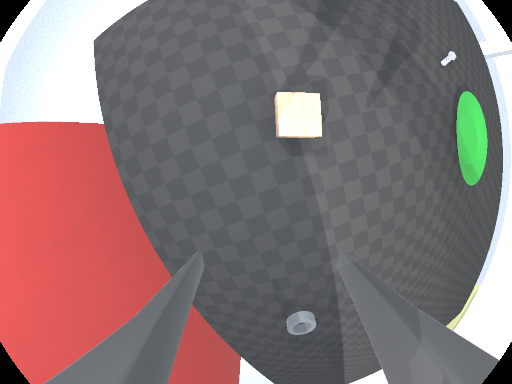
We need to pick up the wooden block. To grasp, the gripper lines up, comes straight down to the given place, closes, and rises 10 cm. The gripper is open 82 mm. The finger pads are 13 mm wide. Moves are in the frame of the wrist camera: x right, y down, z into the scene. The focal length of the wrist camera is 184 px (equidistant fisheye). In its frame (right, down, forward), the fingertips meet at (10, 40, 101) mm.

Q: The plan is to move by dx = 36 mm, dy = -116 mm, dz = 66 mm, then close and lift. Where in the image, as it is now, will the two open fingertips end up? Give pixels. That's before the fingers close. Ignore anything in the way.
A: (260, 112) and (340, 118)

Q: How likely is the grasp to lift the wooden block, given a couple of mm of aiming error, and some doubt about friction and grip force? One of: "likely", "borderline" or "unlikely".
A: likely
